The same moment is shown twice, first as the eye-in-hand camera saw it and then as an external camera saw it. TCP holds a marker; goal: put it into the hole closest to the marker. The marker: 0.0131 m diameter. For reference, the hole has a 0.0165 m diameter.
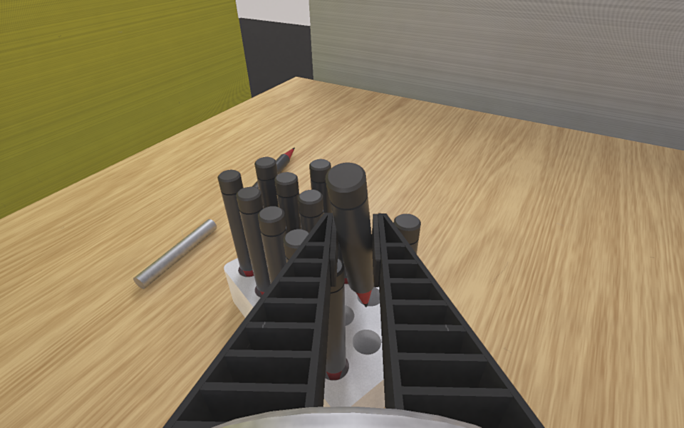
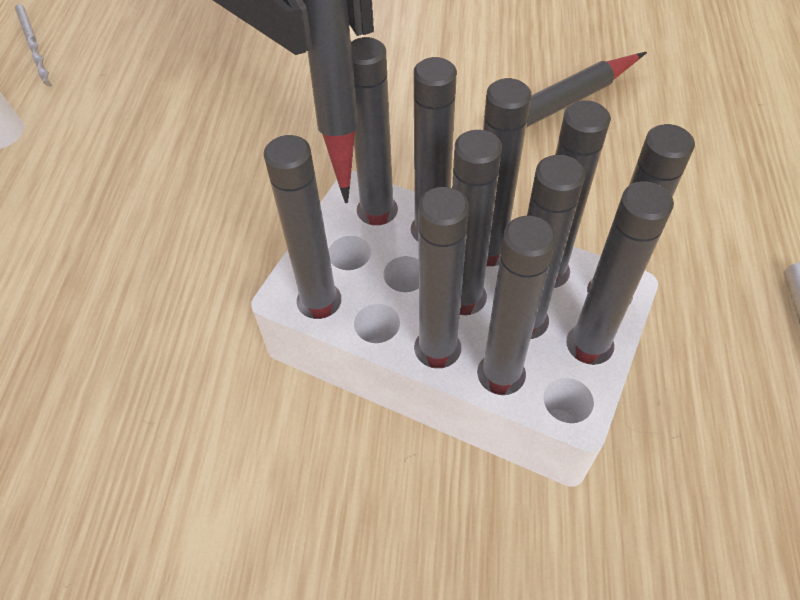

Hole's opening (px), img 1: (366, 341)
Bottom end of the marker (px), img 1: (366, 306)
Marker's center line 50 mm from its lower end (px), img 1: (358, 256)
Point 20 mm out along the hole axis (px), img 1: (367, 319)
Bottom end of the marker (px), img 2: (346, 202)
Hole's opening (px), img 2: (349, 252)
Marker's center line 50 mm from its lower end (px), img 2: (330, 61)
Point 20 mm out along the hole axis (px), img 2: (344, 218)
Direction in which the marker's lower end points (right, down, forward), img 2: [0.05, 0.76, 0.65]
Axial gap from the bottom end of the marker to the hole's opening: 29.7 mm
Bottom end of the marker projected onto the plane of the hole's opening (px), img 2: (353, 254)
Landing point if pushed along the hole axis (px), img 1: (364, 339)
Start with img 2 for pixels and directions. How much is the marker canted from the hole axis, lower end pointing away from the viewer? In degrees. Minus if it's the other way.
-16.1
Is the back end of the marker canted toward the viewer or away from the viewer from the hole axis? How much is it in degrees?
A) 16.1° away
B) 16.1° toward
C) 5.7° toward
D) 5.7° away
A
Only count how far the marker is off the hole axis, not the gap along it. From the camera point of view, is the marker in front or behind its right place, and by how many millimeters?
In front, 0.9 mm
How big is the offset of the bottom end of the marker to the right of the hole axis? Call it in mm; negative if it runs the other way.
1.4
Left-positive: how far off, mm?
-1.4 mm
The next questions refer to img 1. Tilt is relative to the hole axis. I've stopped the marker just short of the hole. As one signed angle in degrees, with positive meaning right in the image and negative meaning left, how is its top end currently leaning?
-4.5°
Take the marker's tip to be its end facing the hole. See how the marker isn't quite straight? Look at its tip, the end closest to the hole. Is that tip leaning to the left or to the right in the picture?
Right
